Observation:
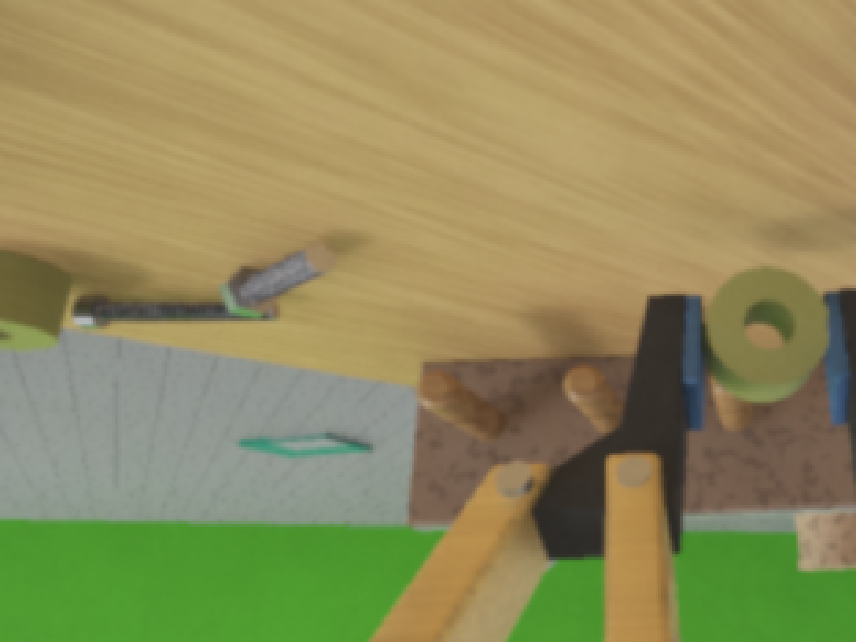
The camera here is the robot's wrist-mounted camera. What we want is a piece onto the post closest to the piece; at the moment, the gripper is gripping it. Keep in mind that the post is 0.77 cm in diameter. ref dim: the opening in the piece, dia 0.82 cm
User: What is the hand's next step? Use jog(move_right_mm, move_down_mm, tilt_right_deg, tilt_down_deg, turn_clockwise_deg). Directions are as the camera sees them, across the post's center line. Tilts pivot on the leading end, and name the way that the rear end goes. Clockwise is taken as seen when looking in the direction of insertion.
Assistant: jog(-6.4, -1.7, -8, 0, 0)
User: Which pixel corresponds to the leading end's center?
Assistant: (760, 346)
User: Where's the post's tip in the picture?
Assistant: (729, 376)
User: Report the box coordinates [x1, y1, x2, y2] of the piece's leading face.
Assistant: [702, 292, 816, 402]
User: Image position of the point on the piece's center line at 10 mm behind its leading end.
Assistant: (768, 327)
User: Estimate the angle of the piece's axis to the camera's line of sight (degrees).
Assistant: 19°
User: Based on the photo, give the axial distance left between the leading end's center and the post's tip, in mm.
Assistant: 26 mm
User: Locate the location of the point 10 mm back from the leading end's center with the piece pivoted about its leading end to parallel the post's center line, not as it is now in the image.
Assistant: (759, 327)
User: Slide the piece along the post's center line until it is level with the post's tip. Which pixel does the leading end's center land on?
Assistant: (761, 385)
